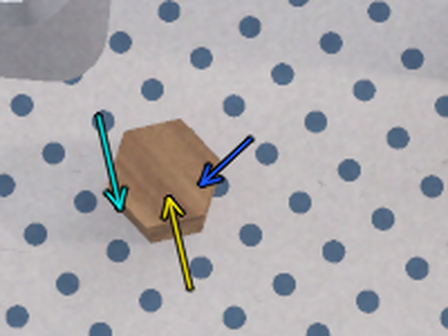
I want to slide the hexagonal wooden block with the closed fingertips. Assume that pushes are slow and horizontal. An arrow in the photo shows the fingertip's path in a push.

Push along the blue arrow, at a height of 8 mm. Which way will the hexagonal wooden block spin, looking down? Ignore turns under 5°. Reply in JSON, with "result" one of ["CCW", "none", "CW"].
{"result": "CW"}
